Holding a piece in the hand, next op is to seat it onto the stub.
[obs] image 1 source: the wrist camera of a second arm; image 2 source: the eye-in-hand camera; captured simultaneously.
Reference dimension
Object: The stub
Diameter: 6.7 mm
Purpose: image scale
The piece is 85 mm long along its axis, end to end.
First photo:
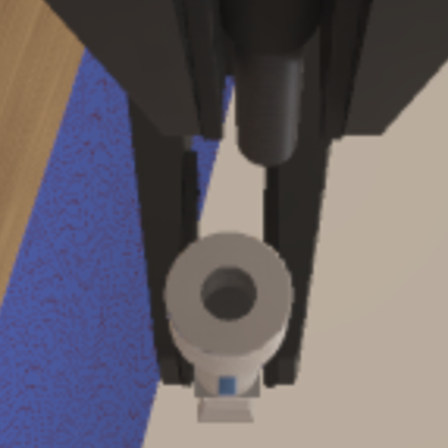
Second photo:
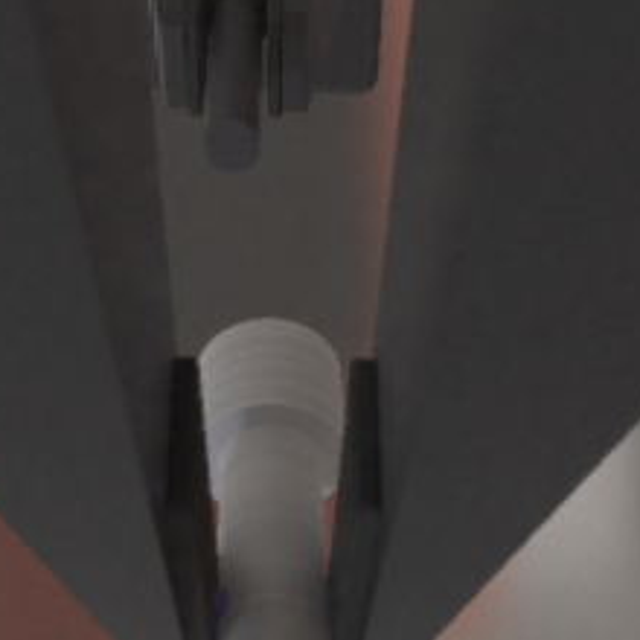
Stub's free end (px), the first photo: (266, 137)
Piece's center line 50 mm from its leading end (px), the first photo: (227, 362)
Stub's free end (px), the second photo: (232, 146)
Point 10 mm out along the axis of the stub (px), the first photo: (265, 168)
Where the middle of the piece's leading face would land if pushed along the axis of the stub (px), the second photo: (269, 222)
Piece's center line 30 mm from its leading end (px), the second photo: (273, 582)
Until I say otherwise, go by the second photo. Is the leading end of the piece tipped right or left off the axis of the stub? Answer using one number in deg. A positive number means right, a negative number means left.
-1
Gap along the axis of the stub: 28.7 mm
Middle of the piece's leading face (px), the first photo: (228, 293)
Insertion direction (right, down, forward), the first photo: [0.01, -0.36, -0.93]
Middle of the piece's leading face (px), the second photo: (268, 376)
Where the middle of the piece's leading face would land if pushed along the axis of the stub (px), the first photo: (223, 228)
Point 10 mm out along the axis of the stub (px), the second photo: (230, 196)
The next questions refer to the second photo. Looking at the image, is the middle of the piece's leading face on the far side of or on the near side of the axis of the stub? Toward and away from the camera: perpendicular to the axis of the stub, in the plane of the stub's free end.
Far side
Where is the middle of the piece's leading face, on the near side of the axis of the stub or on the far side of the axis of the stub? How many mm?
Far side, 10.1 mm
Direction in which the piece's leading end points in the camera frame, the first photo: [0.04, -0.35, -0.94]
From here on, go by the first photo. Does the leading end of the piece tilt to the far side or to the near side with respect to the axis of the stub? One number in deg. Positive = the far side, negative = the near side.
-1
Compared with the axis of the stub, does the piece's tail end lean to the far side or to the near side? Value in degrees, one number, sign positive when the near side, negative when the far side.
-1
